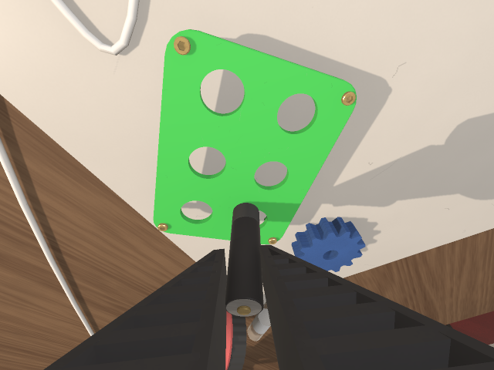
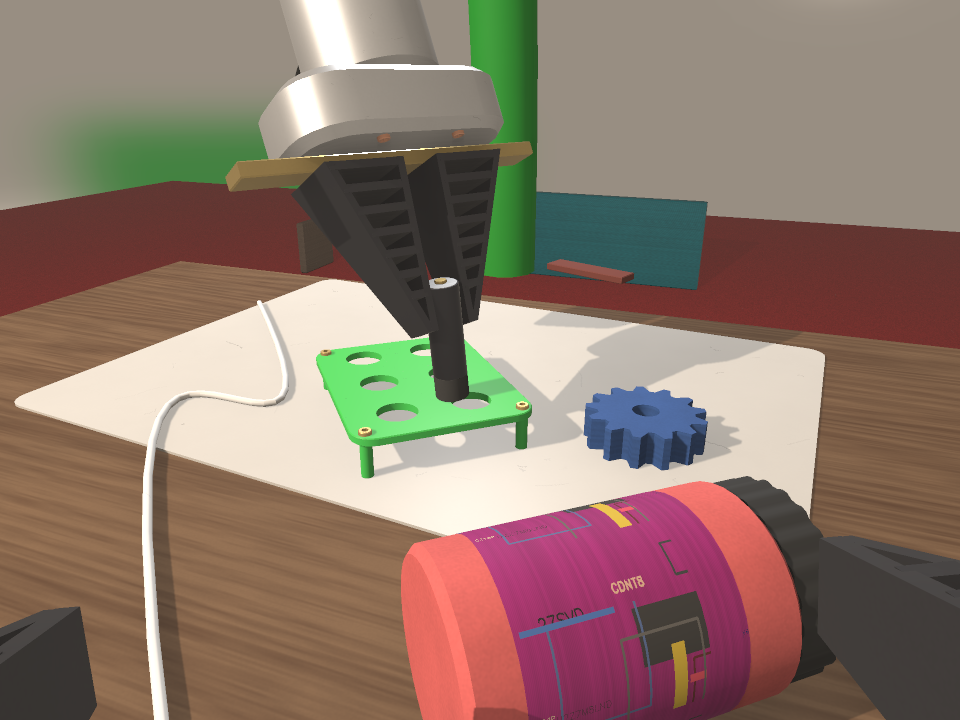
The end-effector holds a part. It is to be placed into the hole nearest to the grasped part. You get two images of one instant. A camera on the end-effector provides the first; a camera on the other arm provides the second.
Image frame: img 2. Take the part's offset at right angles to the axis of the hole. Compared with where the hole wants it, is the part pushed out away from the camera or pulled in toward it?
Pushed out

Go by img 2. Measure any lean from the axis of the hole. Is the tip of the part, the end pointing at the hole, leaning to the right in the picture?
Yes

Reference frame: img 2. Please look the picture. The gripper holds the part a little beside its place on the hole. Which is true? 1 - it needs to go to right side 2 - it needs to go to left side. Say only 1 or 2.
1

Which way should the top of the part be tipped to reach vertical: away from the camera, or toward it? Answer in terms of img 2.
away

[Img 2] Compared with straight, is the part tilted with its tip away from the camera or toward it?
It's tilted with its tip away from the camera.
